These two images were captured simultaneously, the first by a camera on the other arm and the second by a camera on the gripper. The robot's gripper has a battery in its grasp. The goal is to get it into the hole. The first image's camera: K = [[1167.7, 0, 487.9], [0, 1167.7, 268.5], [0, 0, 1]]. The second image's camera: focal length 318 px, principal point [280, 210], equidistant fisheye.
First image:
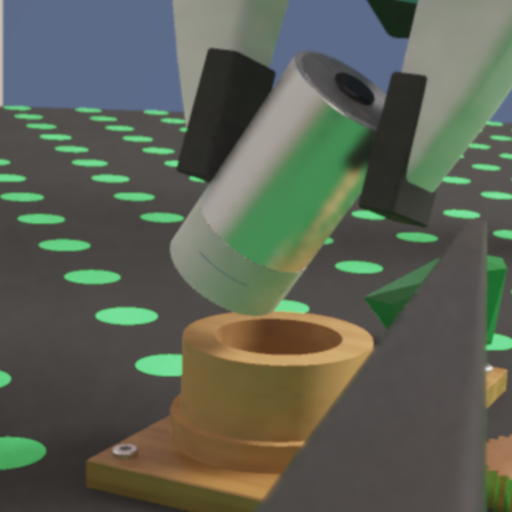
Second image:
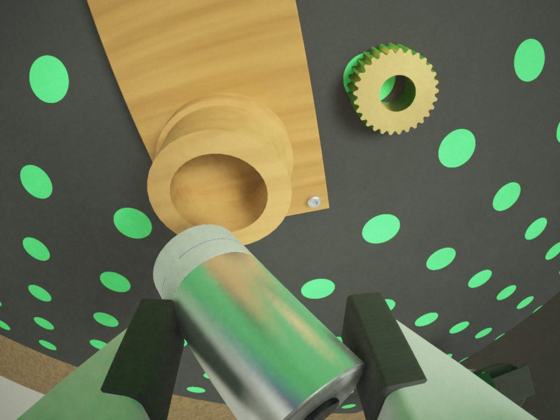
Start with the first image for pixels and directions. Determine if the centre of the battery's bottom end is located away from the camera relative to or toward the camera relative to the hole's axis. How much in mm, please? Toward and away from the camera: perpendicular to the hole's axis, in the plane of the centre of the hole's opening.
Toward, 5.1 mm

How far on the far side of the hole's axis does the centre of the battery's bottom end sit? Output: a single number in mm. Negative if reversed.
-5.1

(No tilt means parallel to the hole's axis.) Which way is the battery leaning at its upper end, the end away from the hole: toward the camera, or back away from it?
Toward the camera

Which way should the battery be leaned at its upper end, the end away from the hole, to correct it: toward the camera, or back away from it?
Back away from it

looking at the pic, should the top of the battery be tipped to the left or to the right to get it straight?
left

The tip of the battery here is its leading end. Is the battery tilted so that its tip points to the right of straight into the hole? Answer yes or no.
no
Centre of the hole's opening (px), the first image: [279, 336]
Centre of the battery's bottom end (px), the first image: [225, 274]
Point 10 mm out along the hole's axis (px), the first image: [281, 292]
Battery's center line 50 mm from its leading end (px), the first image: [352, 91]
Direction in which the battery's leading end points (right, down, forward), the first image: [-0.59, 0.72, 0.37]
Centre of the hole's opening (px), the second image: [218, 196]
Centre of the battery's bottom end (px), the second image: [197, 264]
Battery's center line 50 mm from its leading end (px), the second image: [317, 412]
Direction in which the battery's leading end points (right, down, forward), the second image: [-0.59, -0.46, 0.66]
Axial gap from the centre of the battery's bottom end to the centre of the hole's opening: 14.8 mm
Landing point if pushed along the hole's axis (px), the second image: [203, 227]
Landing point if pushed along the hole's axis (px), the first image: [222, 341]
